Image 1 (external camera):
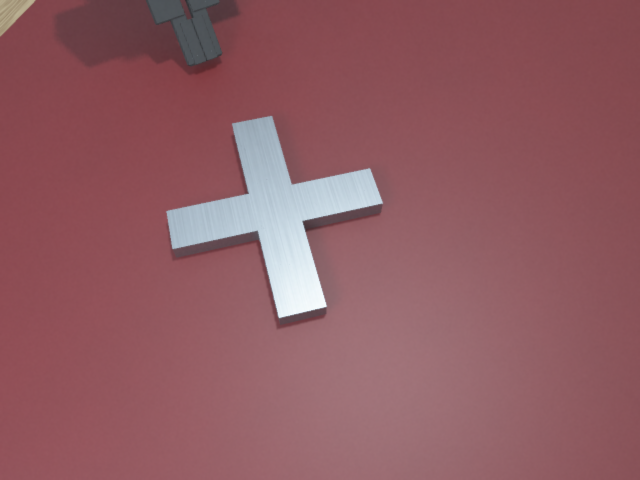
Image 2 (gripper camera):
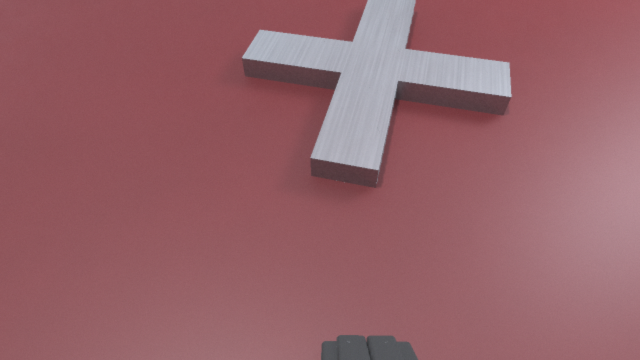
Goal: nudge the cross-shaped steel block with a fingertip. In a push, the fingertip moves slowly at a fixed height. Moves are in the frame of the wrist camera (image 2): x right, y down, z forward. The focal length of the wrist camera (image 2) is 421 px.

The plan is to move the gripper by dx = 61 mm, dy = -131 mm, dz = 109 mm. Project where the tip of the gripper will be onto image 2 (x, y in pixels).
(451, 49)

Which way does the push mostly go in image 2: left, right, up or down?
up

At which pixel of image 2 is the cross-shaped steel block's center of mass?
(373, 69)

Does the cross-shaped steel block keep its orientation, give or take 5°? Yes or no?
No
